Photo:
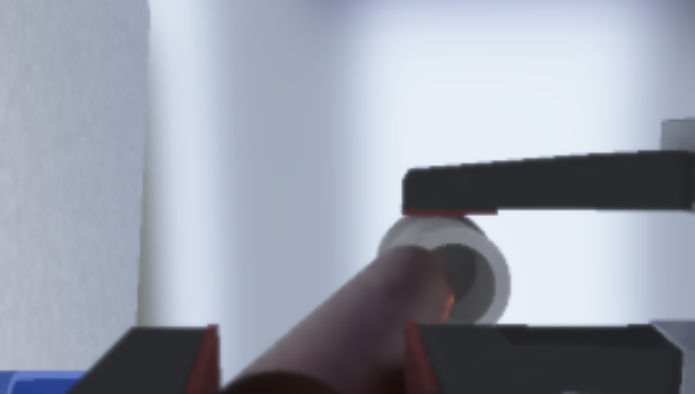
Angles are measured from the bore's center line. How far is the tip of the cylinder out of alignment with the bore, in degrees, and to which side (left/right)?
11 degrees, right
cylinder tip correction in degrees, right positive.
-11
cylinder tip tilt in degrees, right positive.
11
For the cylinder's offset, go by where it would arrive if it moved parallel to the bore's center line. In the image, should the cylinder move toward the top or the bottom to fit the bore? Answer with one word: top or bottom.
bottom
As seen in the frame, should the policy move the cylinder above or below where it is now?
Below
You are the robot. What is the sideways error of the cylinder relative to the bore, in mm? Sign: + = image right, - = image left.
-8.6 mm
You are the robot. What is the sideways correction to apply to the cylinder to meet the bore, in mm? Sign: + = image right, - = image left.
+8.6 mm
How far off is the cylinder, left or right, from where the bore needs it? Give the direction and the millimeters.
8.6 mm left
